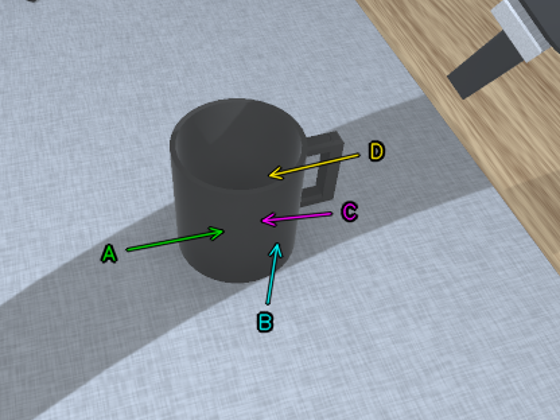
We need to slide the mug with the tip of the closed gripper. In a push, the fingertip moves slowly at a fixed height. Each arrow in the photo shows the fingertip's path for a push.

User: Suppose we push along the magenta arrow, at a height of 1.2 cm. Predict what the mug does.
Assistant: It slides along with almost no turn.
